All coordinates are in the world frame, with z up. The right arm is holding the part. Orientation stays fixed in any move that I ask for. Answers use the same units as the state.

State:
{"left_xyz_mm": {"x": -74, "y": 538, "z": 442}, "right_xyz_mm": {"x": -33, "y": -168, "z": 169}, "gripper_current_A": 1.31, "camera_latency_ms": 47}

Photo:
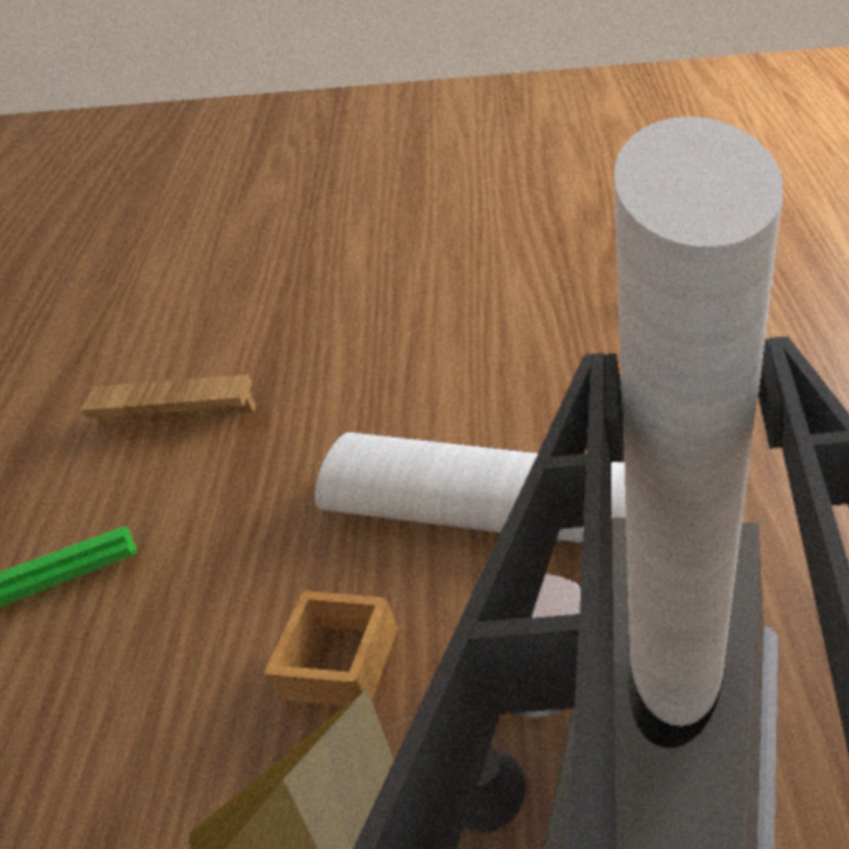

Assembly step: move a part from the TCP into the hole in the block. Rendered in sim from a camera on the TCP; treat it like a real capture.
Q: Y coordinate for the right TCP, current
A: -168 mm

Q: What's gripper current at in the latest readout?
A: 1.31 A
